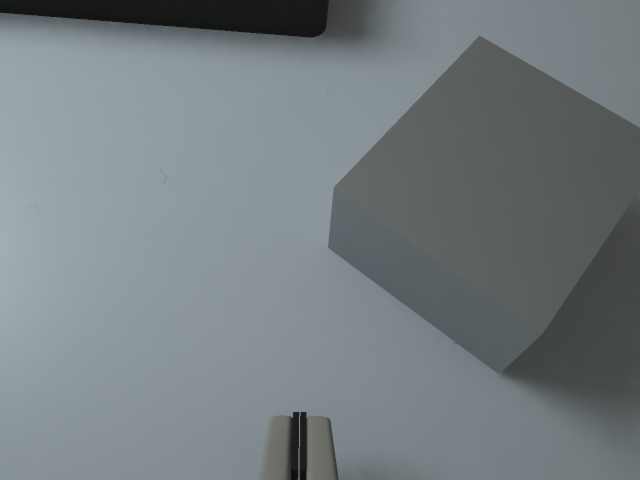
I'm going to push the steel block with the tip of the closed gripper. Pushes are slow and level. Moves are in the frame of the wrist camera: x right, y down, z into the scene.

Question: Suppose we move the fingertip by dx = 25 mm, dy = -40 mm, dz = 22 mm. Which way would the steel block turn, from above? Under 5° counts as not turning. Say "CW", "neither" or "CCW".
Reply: CW

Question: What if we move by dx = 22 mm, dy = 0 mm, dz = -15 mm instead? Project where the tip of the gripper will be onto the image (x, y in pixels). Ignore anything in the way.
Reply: (418, 461)

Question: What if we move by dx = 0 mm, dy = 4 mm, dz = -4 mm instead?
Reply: (298, 461)

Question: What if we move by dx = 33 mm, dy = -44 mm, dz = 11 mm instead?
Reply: (452, 221)
